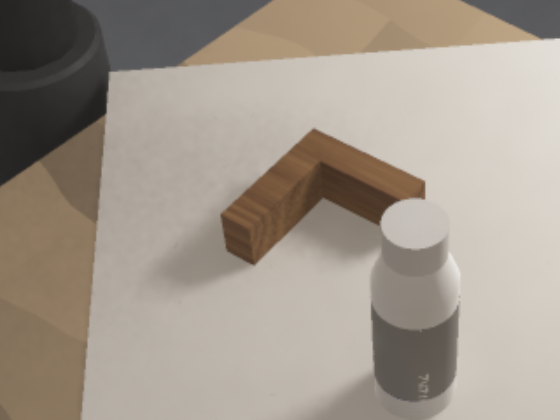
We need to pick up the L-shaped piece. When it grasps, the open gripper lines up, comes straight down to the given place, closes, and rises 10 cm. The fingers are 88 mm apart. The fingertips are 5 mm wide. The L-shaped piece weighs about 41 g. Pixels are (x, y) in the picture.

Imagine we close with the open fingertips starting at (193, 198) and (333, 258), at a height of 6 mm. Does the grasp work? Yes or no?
Yes
